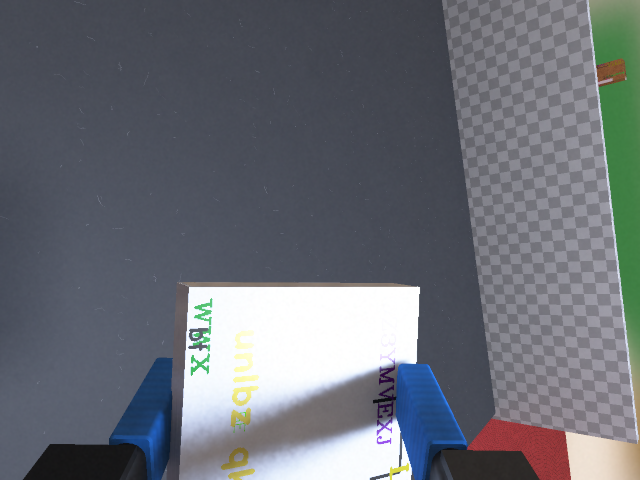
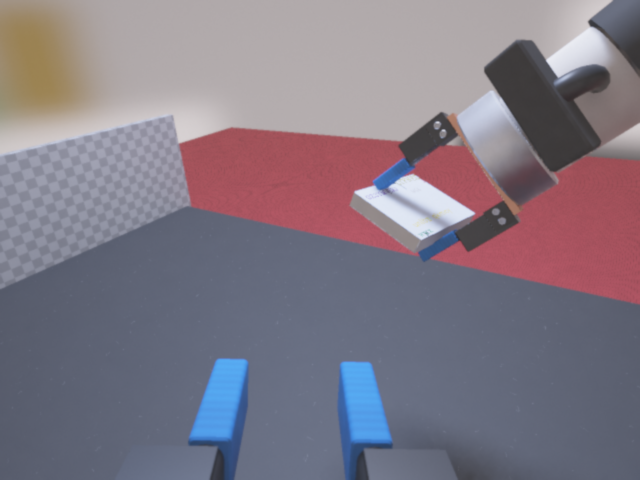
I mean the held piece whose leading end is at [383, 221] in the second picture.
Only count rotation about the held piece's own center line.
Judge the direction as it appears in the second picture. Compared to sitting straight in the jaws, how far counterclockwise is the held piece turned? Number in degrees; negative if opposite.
26
